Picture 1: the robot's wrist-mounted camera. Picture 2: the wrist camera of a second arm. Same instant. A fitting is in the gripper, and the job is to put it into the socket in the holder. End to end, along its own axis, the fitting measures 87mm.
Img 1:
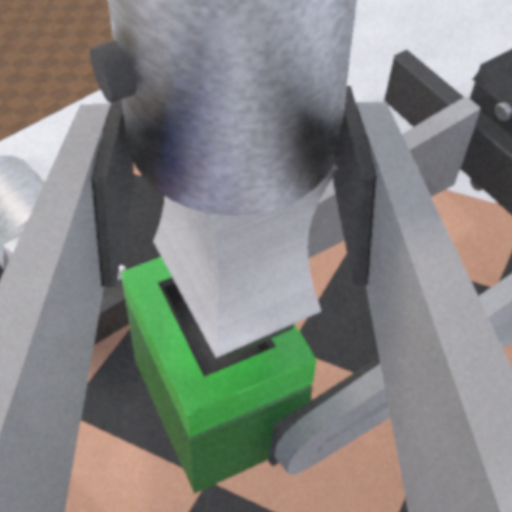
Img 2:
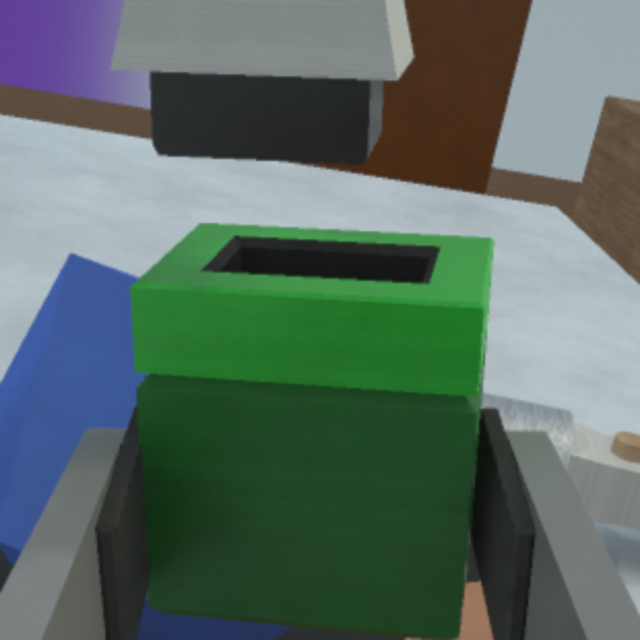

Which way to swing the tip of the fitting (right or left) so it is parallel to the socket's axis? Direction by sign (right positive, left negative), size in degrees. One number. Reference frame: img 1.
0
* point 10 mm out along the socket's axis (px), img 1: (214, 285)
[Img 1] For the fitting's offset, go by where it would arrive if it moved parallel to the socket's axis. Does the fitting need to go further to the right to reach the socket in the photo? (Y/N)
N
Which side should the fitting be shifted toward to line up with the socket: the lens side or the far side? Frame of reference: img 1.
the far side
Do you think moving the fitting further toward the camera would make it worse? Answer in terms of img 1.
Yes
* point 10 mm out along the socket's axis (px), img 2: (326, 163)
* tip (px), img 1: (234, 300)
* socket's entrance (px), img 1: (215, 313)
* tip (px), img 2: (270, 149)
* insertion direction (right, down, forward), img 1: [0.00, 0.66, 0.75]
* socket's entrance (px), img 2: (325, 258)
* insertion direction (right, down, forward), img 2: [-0.01, 0.90, 0.44]
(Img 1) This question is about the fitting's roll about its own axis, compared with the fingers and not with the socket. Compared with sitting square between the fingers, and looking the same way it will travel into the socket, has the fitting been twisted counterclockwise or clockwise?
counterclockwise
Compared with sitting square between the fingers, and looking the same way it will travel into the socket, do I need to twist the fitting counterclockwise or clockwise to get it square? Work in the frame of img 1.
clockwise
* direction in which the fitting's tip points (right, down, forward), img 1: [0.01, 0.67, 0.74]
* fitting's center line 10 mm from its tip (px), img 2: (271, 45)
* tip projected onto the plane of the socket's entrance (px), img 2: (271, 259)
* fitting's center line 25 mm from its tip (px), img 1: (234, 218)
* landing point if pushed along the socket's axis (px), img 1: (234, 332)
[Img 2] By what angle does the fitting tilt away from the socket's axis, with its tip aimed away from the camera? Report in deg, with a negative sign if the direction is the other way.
0
